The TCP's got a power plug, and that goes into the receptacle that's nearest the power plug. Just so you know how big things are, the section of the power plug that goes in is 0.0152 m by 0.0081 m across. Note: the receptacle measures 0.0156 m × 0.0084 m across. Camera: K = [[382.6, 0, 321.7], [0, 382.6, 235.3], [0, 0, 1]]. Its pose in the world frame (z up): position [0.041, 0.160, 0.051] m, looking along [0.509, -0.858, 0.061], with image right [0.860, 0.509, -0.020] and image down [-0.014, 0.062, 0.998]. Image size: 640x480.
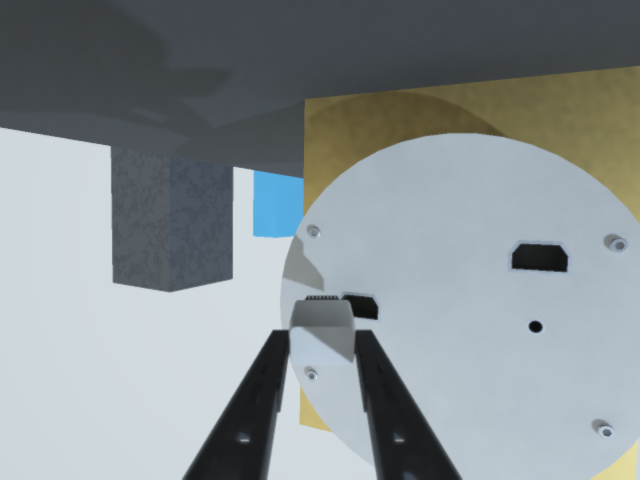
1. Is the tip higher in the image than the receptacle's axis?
yes
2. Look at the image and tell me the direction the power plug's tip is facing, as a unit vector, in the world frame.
[0.51, -0.86, -0.03]
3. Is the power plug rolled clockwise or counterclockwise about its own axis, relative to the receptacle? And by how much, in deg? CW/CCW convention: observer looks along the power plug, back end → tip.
counterclockwise, 1 degree
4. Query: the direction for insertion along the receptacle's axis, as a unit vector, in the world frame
[0.79, -0.61, 0.00]
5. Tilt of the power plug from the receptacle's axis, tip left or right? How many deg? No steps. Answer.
left, 22 degrees
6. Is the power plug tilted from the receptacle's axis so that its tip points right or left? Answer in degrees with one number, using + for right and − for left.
-22
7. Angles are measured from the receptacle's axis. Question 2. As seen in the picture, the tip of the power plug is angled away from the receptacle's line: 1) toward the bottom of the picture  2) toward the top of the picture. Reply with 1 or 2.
2
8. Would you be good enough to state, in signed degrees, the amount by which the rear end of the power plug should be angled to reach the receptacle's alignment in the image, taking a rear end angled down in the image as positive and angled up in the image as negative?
-2°
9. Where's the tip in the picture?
(322, 306)
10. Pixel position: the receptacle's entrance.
(358, 306)
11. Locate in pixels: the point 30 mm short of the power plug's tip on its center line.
(322, 336)
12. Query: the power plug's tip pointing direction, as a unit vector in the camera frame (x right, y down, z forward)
[0.00, -0.09, 1.00]
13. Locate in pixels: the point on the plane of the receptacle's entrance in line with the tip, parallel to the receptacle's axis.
(332, 300)
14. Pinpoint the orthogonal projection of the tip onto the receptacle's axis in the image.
(349, 313)
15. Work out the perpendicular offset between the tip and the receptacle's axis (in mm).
10 mm
